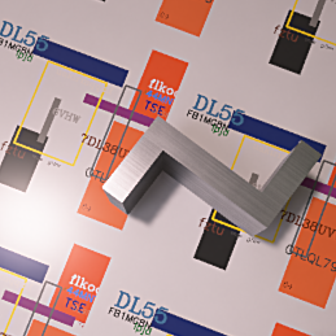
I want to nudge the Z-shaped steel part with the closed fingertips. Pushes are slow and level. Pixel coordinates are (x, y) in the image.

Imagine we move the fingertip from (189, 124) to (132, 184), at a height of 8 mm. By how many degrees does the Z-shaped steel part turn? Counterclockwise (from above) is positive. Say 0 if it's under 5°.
39
